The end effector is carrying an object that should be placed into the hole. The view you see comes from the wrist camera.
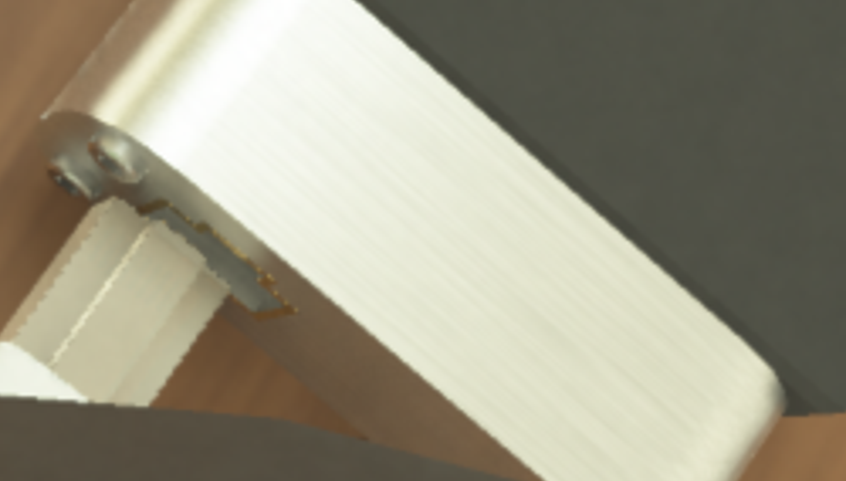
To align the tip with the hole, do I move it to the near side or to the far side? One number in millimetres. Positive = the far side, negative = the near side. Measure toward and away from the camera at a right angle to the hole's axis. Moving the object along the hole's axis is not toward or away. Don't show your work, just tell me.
-0.4
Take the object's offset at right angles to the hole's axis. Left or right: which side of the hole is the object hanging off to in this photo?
left
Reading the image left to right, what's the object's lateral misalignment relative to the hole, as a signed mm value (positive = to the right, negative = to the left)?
-3.9 mm
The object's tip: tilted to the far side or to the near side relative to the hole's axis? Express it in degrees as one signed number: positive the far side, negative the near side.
0
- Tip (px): (162, 243)
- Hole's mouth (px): (211, 260)
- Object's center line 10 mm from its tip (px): (91, 344)
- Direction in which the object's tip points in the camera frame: [0.58, -0.79, 0.19]
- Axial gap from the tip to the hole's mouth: 1.2 mm
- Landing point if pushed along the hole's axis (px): (171, 232)
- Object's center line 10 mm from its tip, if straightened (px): (88, 341)
